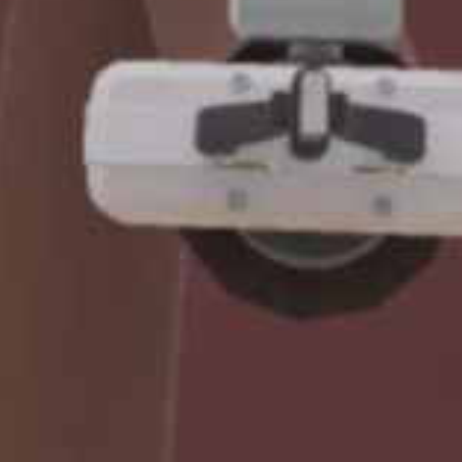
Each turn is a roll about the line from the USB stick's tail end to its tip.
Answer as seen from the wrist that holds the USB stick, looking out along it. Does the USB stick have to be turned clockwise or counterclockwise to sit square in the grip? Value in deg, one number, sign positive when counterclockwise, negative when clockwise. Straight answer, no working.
0
